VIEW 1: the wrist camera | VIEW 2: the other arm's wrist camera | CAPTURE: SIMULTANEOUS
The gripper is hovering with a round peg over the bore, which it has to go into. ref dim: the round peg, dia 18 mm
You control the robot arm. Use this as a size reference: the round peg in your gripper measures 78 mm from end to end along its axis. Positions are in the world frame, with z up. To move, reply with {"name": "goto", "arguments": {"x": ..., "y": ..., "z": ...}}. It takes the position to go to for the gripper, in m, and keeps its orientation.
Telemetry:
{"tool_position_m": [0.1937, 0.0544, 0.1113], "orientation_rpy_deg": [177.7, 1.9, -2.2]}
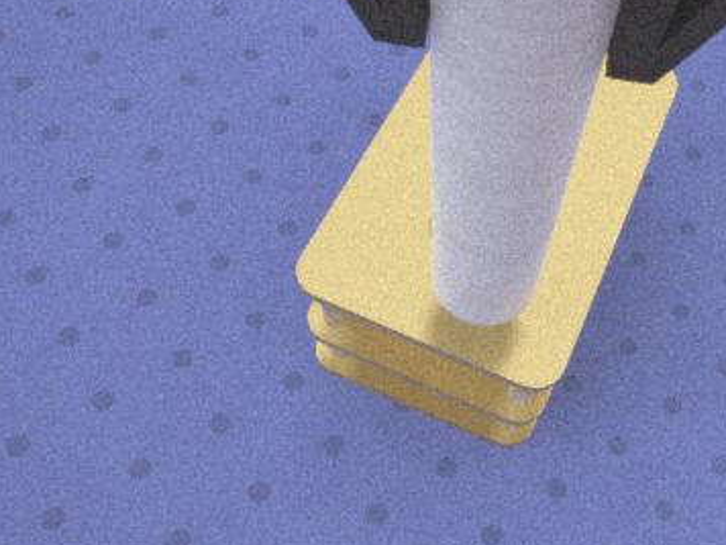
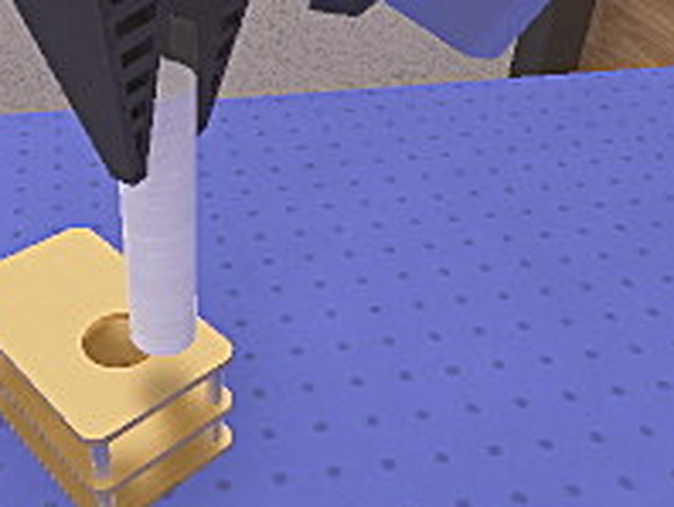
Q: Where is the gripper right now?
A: [0.1937, 0.0544, 0.1113]

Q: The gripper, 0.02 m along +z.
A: {"name": "goto", "arguments": {"x": 0.1937, "y": 0.0544, "z": 0.1313}}
